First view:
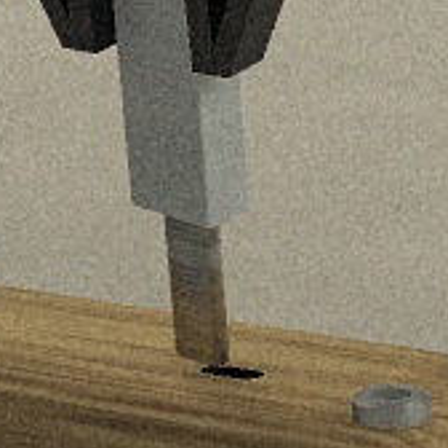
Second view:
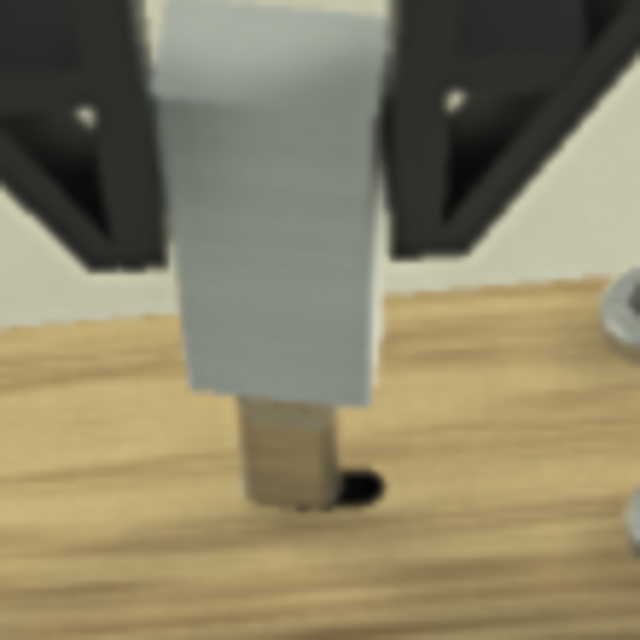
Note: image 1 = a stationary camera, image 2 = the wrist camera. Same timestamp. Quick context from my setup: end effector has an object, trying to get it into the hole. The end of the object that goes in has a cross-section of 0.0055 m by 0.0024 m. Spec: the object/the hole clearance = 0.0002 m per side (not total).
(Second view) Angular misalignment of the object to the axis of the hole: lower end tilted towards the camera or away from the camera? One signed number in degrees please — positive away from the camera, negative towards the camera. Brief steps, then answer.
Lower end at (291, 490)
30 mm back along its center line: (274, 143)
If it were straight, that would be at (225, 58)
The difference has a component of 82.9 px towards the camera
At about 16.32 px/mm, that's 82.9 / 16.32 = 5.1 mm
Its top leans asin(5.1 / 30) = 10° that way, so its lower end points away from the camera
Answer: +10
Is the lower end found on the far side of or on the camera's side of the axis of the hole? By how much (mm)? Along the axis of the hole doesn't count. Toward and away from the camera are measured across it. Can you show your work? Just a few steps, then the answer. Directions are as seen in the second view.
The second view: lower end at (291, 490), hole at (334, 490)
The first view: lower end at (202, 355), hole at (232, 372)
Let g be the gap along the axis, d the offset away from the second view's camera, and s the offset to the right in the second view
s ≈ -2.4 mm
In the second view it looks 0.3 mm out along the axis: 0.63 g + 0.78 d + 0.01 s = 0.3
In the first view it looks 1.4 mm out along the axis: 0.97 g + 0.22 d - 0.14 s = 1.4
Solving: g = 1.2 mm, d = -0.6 mm
Answer: Camera's side, 0.6 mm
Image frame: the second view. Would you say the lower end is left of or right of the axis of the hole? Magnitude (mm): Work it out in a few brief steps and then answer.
Lower end at (291, 490), hole at (334, 490)
Gap along the axis ≈ 1.3 mm
Pushed straight in, it lands at (293, 504)
Its miss has a component of 42.9 px left
Scale that way ≈ 17.53 px/mm
Offset = 42.9 / 17.53 = 2.4 mm
Answer: Left, 2.4 mm
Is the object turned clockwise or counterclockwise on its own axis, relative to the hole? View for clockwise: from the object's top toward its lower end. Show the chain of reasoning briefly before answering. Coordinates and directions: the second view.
Across its lower end, its midline runs from (243, 485) to (338, 495)
Matched to the hole, that would run from (242, 492) to (339, 488)
So it's rolled about 9° clockwise
Answer: Clockwise
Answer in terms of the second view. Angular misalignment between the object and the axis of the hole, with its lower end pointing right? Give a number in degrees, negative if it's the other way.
-3
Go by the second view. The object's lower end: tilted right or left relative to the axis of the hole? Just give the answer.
Left
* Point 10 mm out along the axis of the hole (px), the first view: (228, 255)
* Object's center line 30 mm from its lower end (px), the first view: (174, 14)
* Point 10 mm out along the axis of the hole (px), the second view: (319, 369)
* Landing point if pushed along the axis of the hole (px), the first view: (203, 370)
